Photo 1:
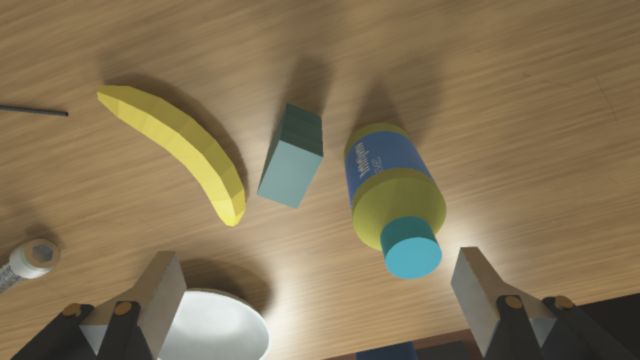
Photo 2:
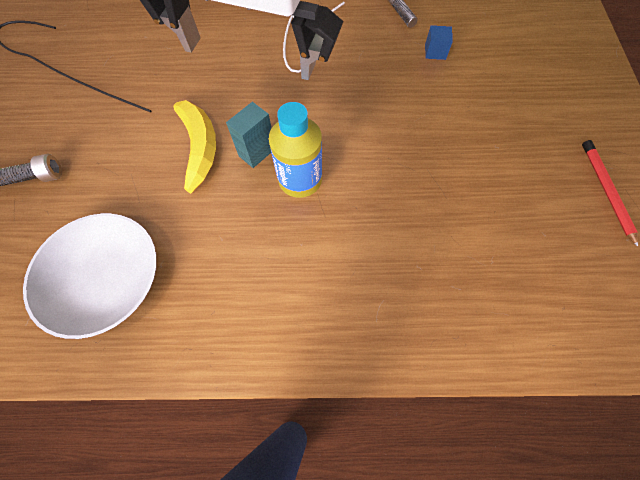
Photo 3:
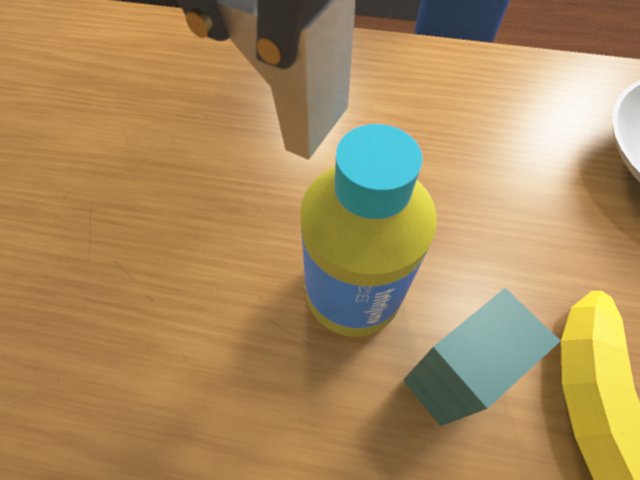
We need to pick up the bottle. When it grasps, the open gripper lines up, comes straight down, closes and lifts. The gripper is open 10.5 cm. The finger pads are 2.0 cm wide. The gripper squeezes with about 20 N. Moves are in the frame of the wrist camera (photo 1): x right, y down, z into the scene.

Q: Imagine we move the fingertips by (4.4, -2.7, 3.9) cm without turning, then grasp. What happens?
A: The fingers miss it, and close on air.
